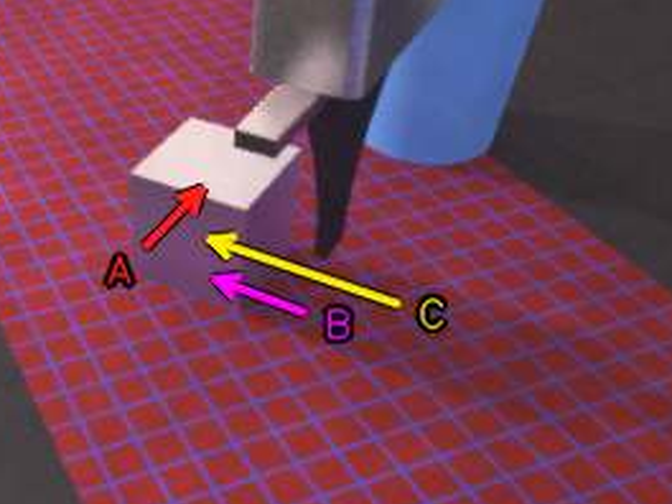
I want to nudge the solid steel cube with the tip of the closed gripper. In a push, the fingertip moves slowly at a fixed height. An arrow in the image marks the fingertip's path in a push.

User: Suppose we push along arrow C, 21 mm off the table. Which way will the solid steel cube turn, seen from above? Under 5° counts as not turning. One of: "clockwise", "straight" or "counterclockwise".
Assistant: clockwise
